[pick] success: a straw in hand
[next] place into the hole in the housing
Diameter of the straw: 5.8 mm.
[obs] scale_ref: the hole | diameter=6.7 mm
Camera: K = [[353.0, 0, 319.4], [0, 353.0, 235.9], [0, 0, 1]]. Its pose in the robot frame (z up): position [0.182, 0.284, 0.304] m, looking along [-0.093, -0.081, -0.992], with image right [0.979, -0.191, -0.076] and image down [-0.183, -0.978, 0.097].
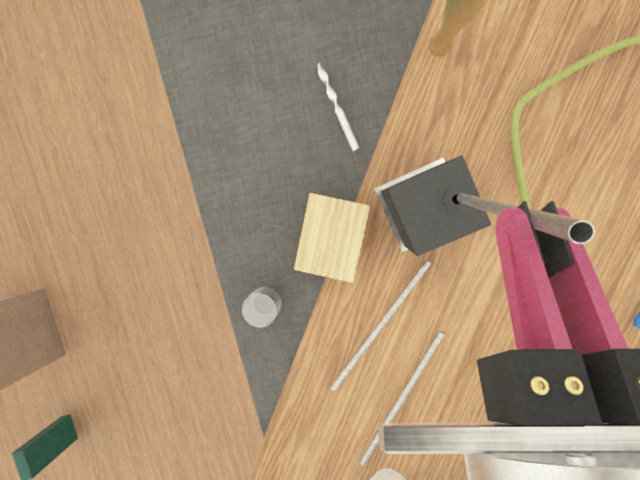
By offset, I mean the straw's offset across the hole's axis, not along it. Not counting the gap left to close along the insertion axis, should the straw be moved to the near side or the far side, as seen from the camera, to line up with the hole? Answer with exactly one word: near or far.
far
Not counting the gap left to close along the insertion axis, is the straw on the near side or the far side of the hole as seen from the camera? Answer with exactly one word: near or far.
near
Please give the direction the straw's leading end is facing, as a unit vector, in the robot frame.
[0.12, 0.05, -0.99]
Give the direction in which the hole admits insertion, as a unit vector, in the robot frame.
[0.00, 0.00, -1.00]
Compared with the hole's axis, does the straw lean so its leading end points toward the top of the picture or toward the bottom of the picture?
Up
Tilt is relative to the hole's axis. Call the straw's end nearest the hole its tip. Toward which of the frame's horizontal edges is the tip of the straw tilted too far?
Toward the top edge
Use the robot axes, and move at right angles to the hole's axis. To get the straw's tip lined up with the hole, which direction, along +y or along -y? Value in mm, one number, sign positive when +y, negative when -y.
-0.9
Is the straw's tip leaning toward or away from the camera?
It's leaning away from the camera.
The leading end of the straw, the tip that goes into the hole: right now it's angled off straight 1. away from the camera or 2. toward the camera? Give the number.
1
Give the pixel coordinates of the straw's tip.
[461, 198]
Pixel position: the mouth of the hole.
[457, 199]
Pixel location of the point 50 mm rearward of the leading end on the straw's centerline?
[482, 204]
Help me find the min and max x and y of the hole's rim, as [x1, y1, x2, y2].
[452, 194, 462, 204]
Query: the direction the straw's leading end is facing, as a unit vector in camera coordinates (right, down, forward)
[0.18, -0.16, 0.97]
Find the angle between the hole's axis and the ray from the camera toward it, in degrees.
17°
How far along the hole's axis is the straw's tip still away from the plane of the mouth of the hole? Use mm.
12.8 mm
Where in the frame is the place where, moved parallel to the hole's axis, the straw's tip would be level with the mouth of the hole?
[455, 198]
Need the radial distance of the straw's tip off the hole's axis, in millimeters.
1.3 mm
